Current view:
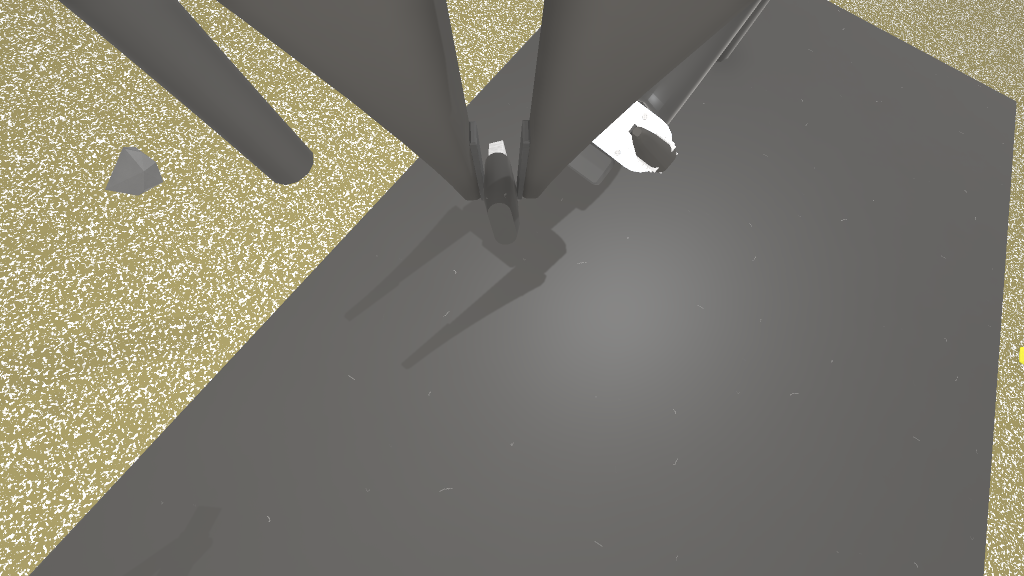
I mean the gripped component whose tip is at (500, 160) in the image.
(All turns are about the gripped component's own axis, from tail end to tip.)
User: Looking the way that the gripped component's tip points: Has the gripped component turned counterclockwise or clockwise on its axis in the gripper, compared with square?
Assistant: Counterclockwise
